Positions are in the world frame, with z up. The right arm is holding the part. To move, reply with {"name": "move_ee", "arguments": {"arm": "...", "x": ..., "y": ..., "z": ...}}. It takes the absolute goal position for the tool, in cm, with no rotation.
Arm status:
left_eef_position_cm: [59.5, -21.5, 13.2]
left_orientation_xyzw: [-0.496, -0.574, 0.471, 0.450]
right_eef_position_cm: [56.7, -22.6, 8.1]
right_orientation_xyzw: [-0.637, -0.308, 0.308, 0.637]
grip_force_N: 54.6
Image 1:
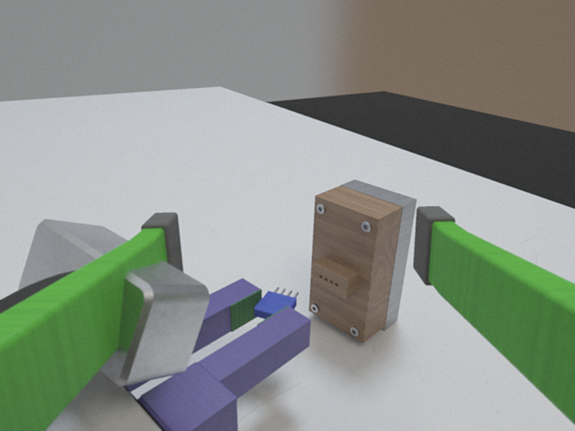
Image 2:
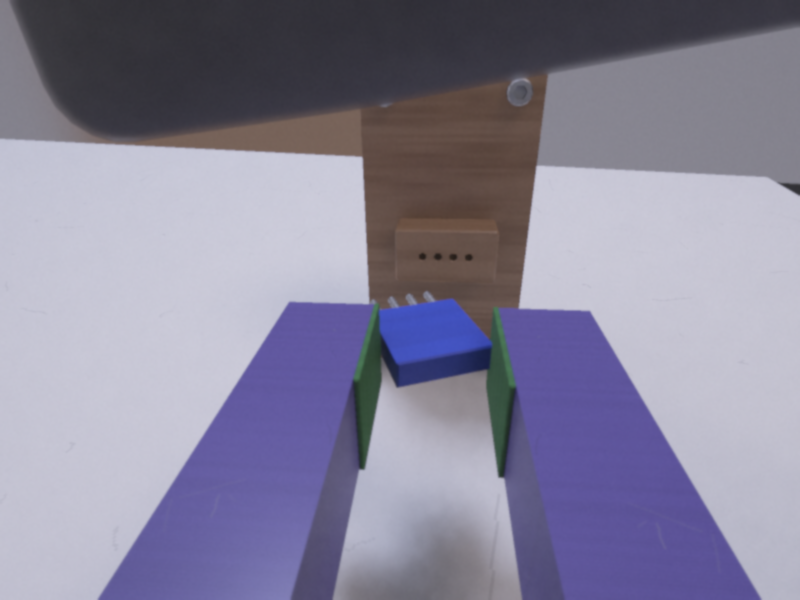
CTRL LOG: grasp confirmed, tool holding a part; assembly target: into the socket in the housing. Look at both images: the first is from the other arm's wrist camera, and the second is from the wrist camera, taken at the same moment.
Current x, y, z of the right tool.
[56.7, -22.6, 8.1]
